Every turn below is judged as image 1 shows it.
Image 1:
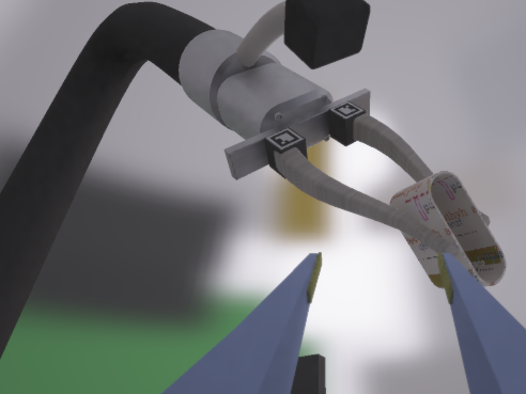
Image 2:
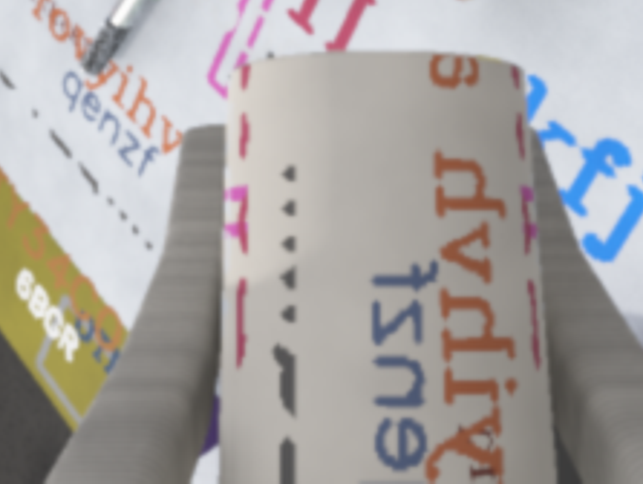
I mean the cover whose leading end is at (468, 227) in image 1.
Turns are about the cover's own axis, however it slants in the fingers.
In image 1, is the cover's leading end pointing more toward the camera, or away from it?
toward
